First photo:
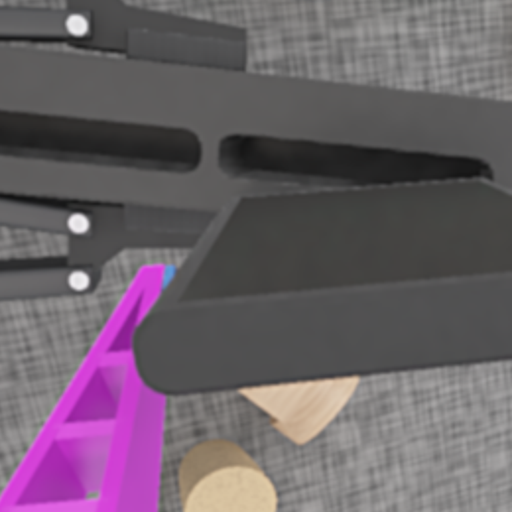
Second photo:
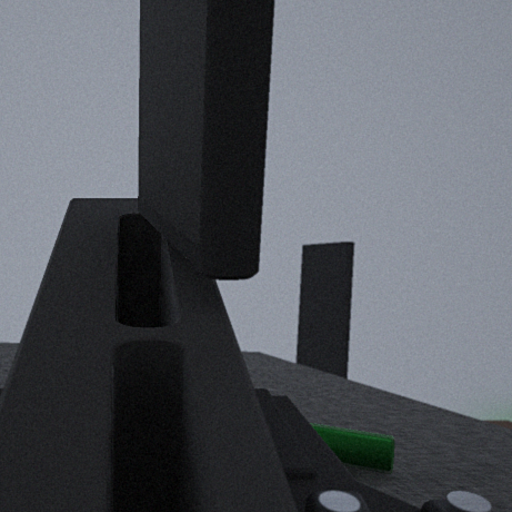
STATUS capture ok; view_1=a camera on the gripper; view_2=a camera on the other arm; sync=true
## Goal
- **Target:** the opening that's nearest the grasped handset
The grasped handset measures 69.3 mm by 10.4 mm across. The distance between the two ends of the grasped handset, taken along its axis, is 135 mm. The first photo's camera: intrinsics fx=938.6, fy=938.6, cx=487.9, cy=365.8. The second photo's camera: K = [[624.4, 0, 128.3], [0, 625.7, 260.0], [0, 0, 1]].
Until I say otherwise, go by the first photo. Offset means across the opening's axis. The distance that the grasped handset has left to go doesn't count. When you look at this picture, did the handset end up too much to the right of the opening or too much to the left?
right

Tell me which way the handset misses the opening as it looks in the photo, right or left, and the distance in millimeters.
Right, 1 millimeter

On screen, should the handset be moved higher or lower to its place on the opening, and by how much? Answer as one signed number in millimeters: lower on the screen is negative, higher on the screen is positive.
+10 mm

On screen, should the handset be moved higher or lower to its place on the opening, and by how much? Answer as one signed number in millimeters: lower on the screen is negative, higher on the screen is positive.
+10 mm

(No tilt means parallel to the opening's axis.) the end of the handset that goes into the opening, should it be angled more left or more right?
right

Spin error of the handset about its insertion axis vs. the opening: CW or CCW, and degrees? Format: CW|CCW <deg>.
CCW 9.3

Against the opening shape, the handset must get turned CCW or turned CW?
CW

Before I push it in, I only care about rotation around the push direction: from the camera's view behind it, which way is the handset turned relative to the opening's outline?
Counterclockwise
